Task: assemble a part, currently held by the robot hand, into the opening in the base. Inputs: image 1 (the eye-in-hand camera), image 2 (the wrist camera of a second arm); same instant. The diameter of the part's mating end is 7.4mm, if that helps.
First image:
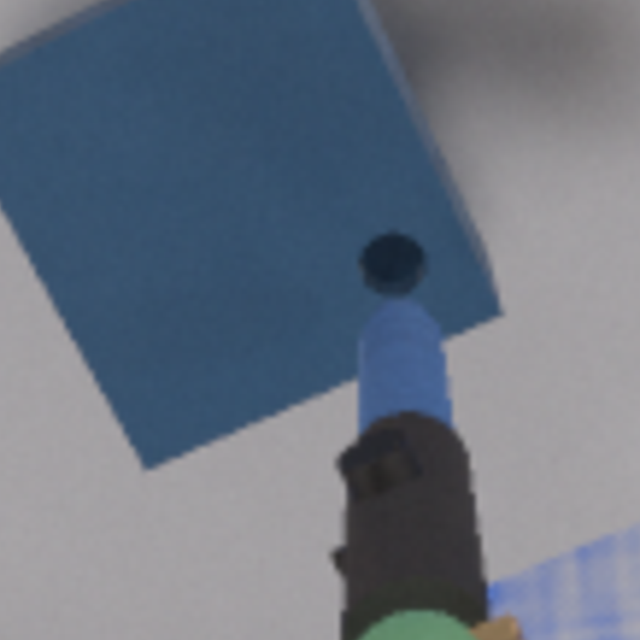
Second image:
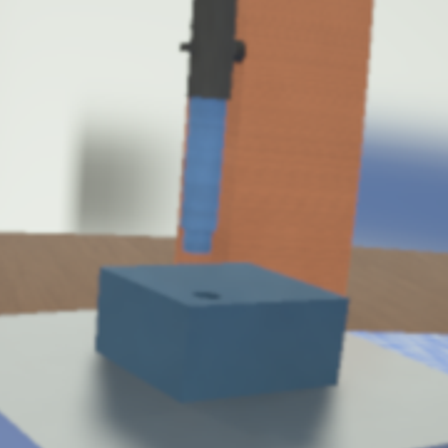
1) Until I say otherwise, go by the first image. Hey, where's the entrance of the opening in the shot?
(392, 265)
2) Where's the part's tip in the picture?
(400, 327)
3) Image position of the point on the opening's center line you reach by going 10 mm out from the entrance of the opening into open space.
(394, 290)
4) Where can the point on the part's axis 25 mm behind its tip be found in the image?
(404, 408)
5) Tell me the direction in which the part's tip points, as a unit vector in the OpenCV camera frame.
[0.00, -0.38, 0.92]
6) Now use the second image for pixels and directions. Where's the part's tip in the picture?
(196, 251)
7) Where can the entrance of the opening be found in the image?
(207, 295)
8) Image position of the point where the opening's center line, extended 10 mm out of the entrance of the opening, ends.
(210, 258)
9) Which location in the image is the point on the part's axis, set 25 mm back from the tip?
(204, 157)
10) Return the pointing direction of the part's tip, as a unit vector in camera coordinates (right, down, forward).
[-0.05, 0.94, 0.34]
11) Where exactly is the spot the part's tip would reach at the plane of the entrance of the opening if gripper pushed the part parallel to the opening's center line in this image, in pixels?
(192, 295)
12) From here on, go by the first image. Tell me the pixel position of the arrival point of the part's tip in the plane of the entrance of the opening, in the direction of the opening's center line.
(398, 295)
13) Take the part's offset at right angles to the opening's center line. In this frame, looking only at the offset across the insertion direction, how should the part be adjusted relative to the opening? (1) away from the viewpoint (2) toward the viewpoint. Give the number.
2
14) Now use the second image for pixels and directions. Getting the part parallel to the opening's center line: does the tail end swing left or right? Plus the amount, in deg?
0°
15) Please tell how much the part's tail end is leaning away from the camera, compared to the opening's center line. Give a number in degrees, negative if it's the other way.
0
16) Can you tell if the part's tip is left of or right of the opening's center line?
left
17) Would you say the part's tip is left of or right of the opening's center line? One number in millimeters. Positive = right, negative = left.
-4
